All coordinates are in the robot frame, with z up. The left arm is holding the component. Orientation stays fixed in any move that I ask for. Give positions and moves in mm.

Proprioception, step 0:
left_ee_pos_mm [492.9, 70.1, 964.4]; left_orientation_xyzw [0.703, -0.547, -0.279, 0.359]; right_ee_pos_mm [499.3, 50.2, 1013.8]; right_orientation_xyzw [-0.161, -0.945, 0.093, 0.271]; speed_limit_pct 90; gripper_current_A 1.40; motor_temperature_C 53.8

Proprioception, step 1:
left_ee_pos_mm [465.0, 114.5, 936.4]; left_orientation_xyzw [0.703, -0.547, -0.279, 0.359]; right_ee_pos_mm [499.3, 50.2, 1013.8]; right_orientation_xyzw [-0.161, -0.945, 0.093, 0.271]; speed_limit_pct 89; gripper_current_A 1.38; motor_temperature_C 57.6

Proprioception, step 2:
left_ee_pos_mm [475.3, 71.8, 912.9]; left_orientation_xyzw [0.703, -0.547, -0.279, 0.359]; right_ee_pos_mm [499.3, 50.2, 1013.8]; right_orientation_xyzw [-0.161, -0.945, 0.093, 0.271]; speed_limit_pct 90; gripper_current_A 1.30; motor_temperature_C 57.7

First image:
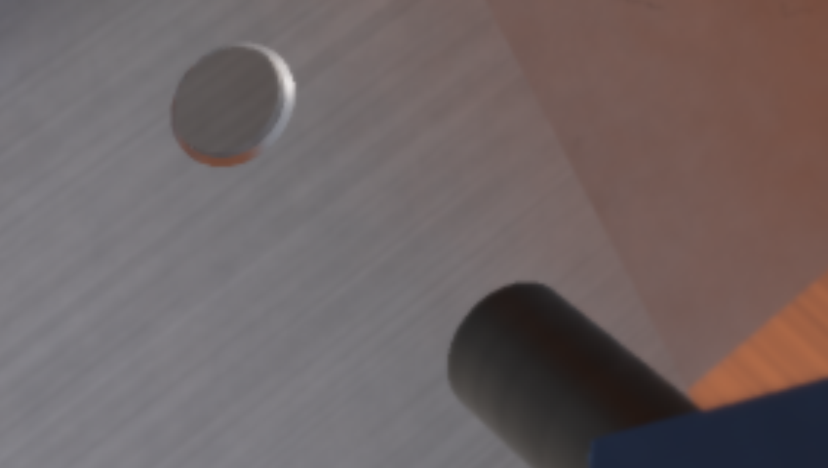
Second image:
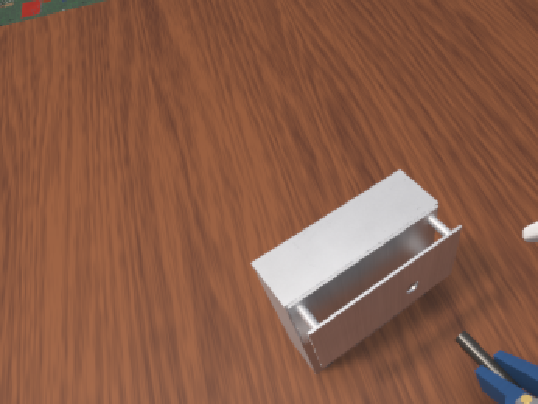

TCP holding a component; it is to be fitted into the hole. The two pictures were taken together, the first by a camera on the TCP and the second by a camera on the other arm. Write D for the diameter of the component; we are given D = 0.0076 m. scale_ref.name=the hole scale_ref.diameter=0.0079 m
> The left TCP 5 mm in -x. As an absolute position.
[470.3, 71.8, 912.9]
